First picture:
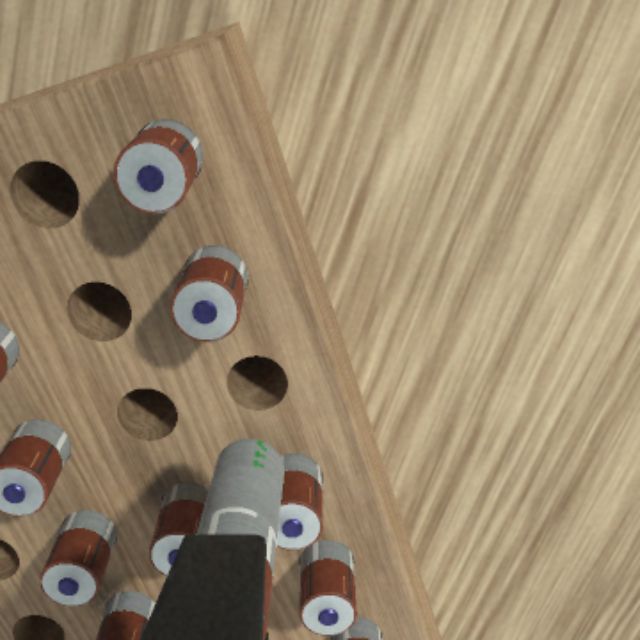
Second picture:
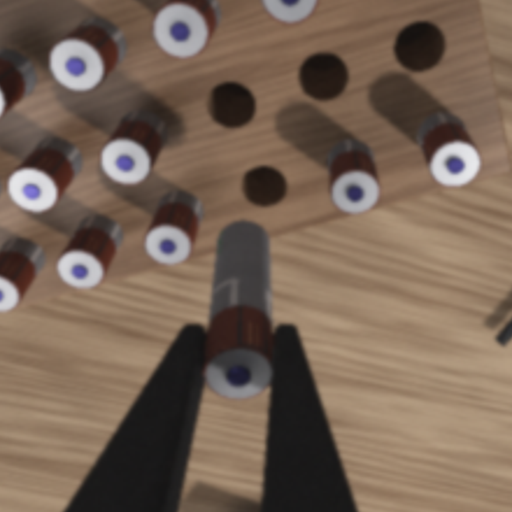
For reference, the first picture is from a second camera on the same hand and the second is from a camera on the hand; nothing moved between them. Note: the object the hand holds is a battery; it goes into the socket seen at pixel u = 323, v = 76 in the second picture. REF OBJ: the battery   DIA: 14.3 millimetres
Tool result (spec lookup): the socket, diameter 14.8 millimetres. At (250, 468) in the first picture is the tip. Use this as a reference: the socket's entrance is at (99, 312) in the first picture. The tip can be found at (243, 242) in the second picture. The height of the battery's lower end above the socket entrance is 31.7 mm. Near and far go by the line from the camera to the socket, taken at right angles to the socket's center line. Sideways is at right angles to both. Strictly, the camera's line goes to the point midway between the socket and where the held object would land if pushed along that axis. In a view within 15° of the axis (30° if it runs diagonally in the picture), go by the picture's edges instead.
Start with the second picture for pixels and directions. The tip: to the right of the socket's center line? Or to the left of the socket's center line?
left
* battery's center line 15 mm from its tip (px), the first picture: (243, 506)
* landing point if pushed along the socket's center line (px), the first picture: (258, 396)
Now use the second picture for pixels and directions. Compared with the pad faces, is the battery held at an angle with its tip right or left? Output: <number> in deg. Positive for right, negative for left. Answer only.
-5
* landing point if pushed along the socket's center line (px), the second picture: (252, 187)
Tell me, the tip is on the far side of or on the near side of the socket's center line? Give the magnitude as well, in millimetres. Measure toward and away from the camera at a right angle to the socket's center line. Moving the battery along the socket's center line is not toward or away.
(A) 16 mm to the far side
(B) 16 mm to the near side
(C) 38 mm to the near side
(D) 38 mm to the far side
D
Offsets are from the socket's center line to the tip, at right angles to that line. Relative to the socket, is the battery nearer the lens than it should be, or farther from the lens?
Farther
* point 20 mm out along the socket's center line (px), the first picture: (77, 348)
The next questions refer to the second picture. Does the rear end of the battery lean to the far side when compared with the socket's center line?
no
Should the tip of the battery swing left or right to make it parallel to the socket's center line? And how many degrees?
4° right
